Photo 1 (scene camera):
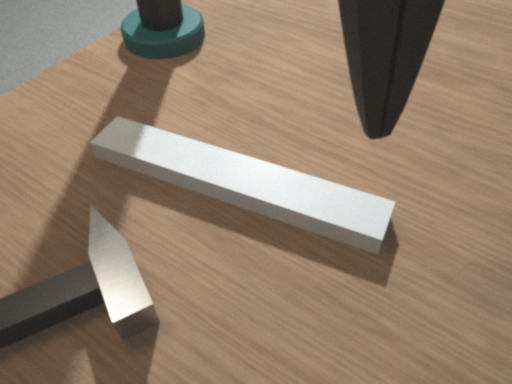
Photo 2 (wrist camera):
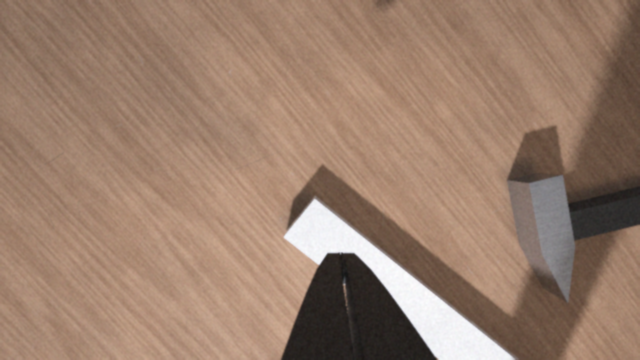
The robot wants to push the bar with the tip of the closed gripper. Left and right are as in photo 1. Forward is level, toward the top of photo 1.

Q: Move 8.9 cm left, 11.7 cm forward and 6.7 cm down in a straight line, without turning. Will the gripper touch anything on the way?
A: No
